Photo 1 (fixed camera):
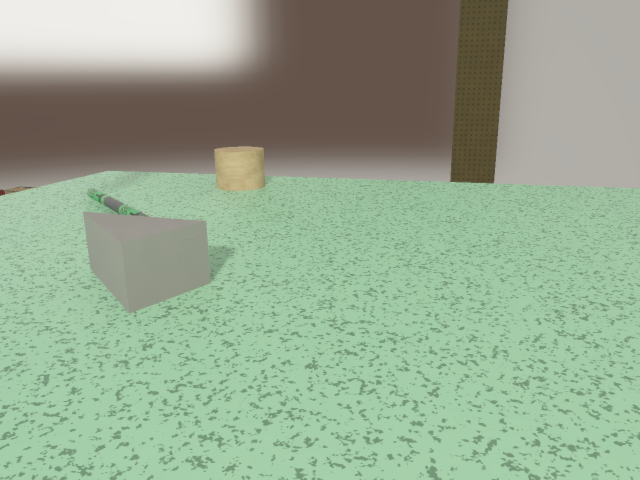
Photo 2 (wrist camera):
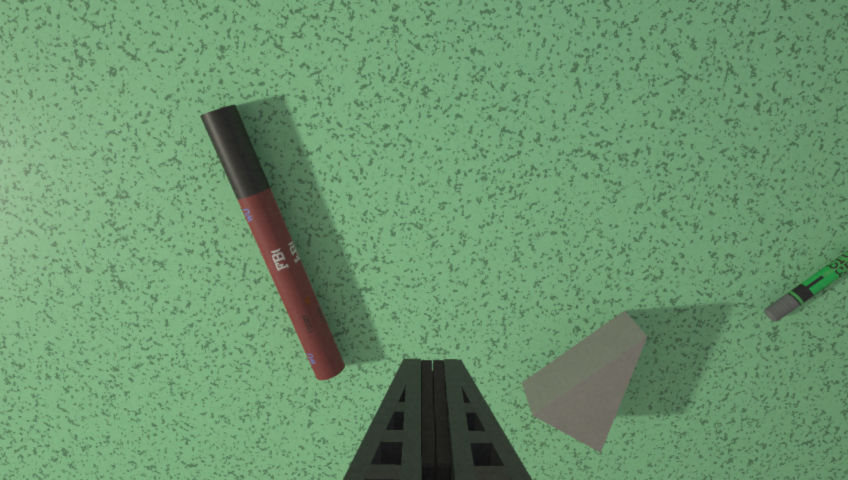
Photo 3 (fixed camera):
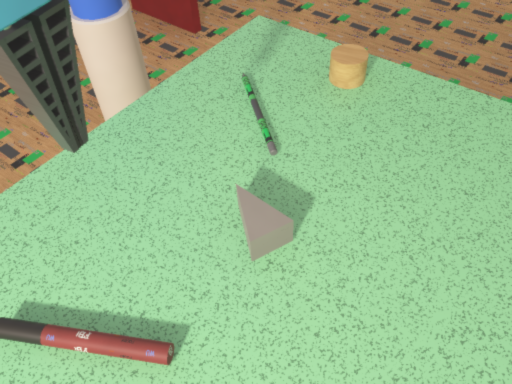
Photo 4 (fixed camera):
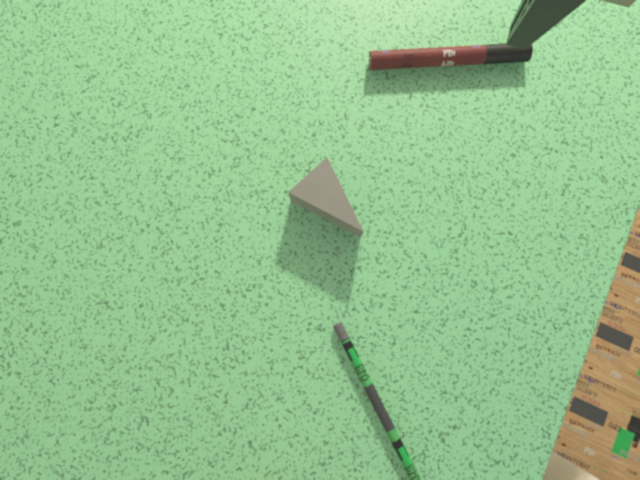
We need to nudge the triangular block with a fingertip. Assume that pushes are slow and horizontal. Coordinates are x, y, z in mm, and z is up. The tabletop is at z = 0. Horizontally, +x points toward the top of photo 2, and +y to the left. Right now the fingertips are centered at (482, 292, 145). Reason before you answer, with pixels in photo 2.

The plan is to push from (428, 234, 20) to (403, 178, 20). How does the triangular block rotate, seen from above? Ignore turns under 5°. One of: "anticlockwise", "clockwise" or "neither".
Center of mass: (583, 386)
Path: (545, 337) to (652, 383)
Looking along the push, its line passes 19 mm left of the center of mass.
Pushing on the left turns it clockwise.
Answer: clockwise
